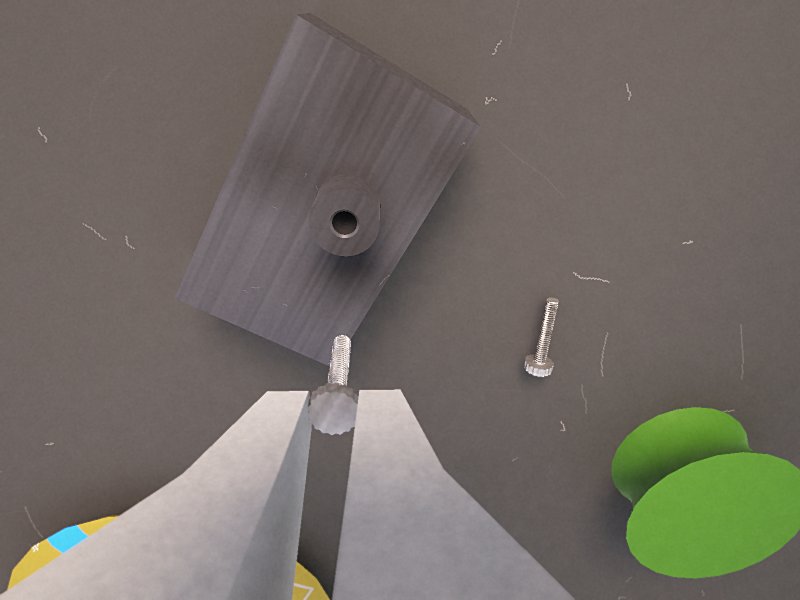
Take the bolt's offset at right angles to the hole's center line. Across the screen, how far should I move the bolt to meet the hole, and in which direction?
2.7 mm to the left

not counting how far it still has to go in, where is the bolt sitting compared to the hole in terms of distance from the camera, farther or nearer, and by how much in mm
farther, 16.6 mm

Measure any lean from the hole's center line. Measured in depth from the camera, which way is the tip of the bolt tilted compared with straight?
Away from the camera

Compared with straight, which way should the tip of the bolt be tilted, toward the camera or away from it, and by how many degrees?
Toward the camera, 3.7°

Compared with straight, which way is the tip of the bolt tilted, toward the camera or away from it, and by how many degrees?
Away from the camera, 3.7°
